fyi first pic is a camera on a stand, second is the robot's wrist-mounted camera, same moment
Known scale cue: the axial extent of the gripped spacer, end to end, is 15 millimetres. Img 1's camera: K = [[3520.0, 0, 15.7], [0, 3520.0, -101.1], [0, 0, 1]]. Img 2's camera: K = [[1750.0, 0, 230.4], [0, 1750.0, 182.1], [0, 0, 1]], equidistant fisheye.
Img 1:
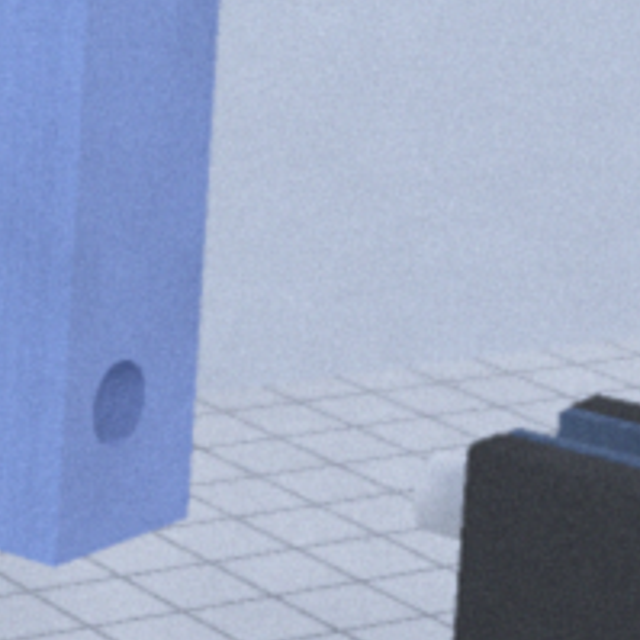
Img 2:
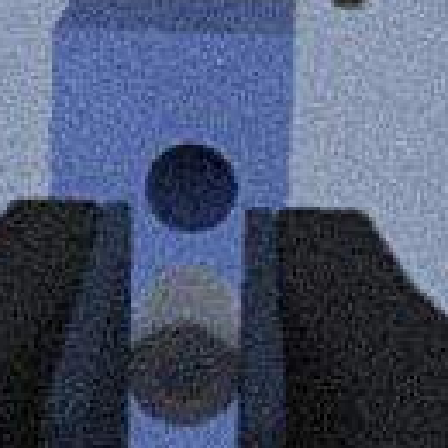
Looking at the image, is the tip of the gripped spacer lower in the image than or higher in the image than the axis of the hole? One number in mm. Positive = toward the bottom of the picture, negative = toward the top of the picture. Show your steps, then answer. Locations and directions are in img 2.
Tip at (189, 314), hole at (190, 188)
Gap along the axis ≈ 42.5 mm
Pushed straight in, it lands at (201, 189)
Its miss has a component of 1.1 px toward the bottom of the picture
Scale that way ≈ 9.03 px/mm
Offset = 1.1 / 9.03 = 0.1 mm
So: +0.1
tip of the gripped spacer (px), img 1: (434, 491)
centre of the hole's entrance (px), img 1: (119, 403)
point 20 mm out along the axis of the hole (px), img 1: (265, 442)
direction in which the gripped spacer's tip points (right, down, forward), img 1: [-0.78, -0.13, 0.61]
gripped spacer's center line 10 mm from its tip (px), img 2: (185, 354)
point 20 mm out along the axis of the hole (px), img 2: (184, 239)
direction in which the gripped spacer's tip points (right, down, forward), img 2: [0.01, -0.24, 0.97]
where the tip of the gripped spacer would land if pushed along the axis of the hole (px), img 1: (113, 404)
